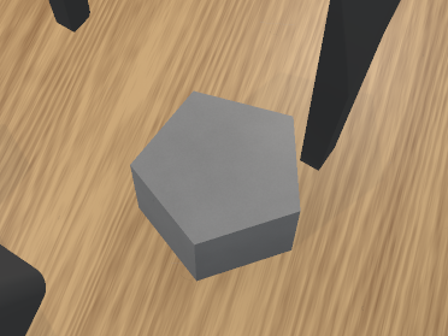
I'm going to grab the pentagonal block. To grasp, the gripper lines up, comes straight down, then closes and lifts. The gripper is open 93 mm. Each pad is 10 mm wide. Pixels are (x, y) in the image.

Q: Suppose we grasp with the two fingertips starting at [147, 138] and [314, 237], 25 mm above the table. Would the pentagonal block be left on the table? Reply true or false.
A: false
